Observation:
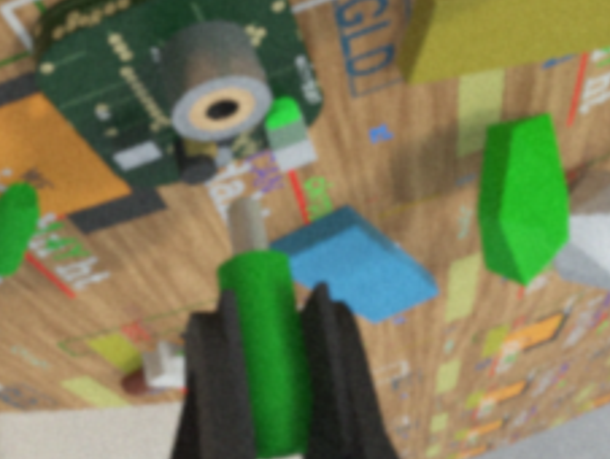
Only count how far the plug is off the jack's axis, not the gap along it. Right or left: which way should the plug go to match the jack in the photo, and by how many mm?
Right, 1.1 mm
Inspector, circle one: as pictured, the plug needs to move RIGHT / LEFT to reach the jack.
Right
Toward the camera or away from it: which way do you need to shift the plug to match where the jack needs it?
Toward
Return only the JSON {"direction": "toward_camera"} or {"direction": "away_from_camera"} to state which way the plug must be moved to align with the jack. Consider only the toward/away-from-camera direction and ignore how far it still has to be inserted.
{"direction": "toward_camera"}
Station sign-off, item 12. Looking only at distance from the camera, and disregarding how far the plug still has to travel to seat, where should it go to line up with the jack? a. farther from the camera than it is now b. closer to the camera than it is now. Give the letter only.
b
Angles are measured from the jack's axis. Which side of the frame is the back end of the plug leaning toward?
Left
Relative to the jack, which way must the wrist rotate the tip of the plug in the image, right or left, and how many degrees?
Left, 5 degrees
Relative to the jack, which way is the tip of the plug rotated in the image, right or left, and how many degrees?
Right, 5 degrees
